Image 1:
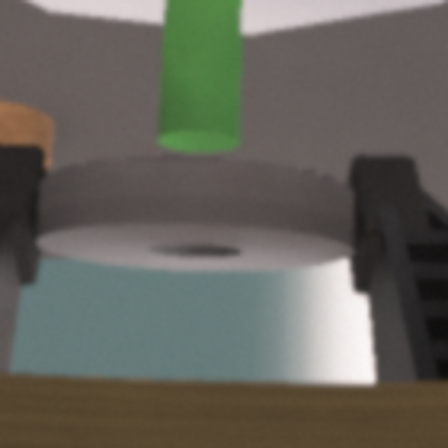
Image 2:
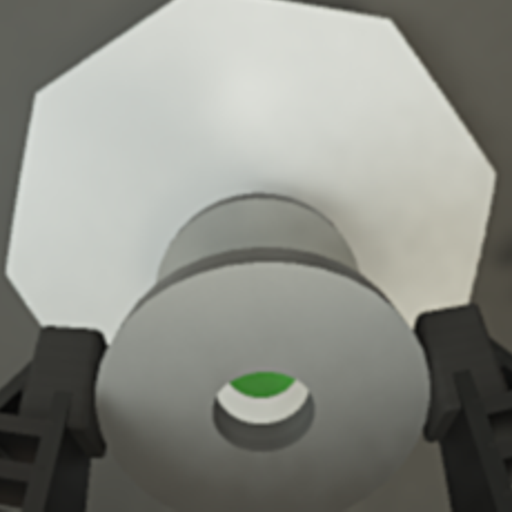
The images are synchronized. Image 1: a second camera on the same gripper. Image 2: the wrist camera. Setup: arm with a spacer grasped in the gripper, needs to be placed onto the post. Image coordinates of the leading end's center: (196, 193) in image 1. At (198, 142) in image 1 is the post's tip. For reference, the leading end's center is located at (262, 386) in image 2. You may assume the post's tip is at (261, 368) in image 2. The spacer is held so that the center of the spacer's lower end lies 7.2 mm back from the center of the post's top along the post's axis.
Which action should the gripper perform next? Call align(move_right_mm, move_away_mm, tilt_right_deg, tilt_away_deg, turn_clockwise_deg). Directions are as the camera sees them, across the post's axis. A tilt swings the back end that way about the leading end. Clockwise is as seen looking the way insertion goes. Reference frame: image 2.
align(0.0, 0.5, 0, 0, 0)
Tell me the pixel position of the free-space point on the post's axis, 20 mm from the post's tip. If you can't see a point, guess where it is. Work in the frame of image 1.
(194, 284)
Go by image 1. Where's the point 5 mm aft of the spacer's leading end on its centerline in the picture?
(195, 228)
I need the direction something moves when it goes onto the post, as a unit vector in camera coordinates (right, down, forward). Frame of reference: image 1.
[0.02, -0.98, 0.20]
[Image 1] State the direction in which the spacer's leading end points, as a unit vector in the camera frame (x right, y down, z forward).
[0.02, -0.98, 0.20]
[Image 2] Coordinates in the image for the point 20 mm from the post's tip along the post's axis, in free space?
(264, 434)
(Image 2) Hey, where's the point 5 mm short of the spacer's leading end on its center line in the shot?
(263, 402)
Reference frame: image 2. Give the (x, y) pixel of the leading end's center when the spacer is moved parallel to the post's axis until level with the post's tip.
(261, 365)
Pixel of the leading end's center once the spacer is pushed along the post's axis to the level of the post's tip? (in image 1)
(198, 143)
